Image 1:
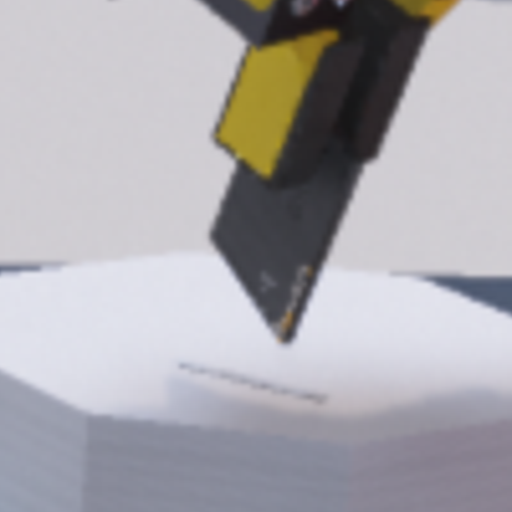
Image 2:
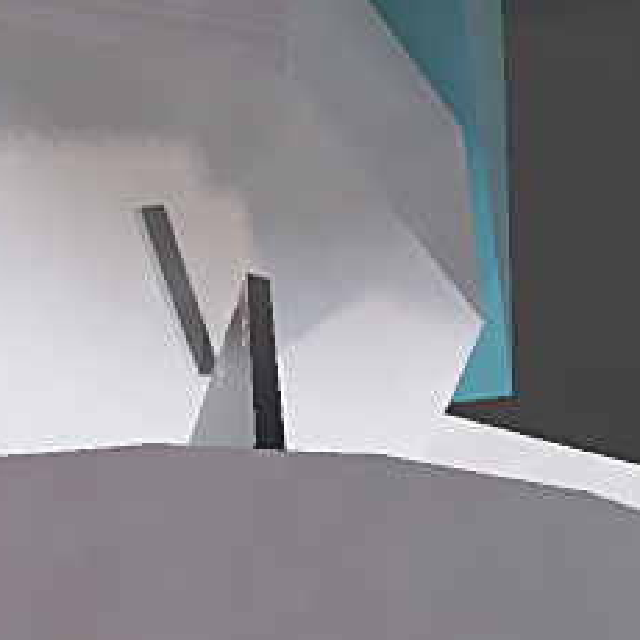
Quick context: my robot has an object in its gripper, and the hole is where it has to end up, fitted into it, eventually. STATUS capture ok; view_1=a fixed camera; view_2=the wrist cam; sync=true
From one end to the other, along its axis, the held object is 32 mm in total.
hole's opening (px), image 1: (248, 380)
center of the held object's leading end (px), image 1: (249, 291)
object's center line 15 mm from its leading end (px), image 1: (282, 206)
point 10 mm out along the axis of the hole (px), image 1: (254, 312)
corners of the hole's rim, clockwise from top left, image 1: (171, 363), (180, 360), (327, 396), (318, 400)
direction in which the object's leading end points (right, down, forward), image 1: [-0.30, 0.82, 0.49]
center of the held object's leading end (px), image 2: (218, 392)
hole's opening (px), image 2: (182, 299)
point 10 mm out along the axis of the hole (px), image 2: (172, 373)
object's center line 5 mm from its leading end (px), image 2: (217, 416)
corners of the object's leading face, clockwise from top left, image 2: (246, 271), (269, 278), (191, 502), (170, 496)
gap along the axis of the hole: 15 mm
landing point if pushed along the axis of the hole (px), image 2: (228, 281)
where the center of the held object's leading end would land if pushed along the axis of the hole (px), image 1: (241, 390)
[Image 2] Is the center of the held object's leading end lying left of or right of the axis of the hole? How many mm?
right, 4 mm
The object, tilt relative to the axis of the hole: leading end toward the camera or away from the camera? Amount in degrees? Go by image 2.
away, 23 degrees
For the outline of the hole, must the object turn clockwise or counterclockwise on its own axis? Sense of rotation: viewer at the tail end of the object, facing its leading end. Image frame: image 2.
counterclockwise
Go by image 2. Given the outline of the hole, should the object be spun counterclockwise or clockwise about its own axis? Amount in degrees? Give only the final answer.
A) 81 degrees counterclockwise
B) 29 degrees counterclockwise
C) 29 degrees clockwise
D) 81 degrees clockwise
B
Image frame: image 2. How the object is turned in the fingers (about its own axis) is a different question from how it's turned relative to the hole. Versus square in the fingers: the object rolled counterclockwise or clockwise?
clockwise
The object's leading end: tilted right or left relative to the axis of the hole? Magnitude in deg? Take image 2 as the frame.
left, 2 degrees
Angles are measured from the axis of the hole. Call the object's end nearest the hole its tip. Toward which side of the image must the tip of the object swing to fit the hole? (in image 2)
Right
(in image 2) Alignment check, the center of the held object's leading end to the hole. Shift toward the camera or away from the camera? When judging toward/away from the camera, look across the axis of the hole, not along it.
away
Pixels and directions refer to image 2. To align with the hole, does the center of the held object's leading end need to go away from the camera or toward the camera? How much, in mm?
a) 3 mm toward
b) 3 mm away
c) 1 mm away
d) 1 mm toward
b
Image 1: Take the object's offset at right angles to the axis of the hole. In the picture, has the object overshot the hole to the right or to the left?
It has overshot to the left.
